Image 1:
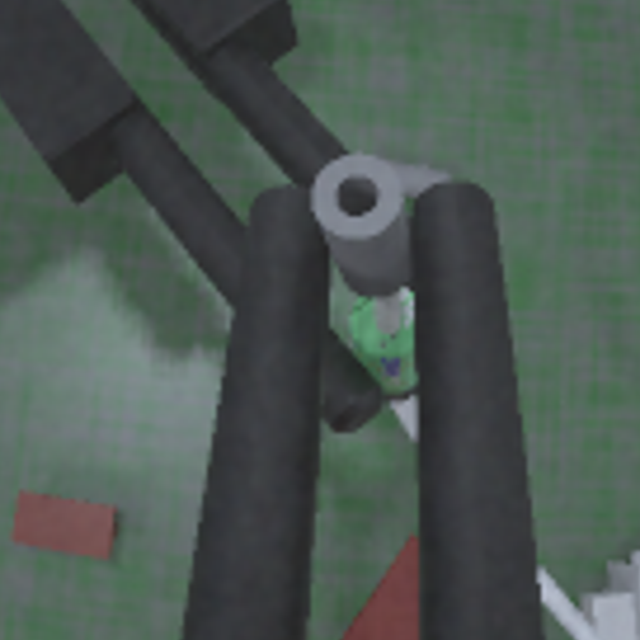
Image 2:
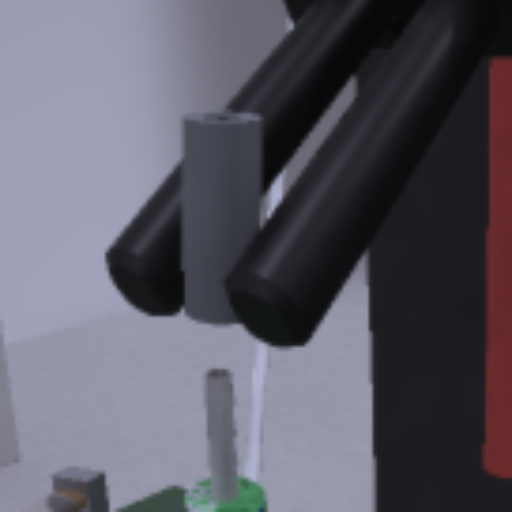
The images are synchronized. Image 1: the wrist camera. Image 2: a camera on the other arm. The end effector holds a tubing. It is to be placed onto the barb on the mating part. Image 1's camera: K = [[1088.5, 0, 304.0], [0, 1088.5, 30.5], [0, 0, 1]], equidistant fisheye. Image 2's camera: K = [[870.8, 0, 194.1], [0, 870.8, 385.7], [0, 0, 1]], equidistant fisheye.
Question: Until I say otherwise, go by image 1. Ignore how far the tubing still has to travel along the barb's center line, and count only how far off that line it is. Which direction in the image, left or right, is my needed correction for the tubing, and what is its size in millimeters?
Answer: Right, 1.1 mm
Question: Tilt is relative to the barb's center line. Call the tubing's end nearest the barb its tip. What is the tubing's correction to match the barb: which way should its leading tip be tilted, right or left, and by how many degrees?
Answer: Left, 3 degrees
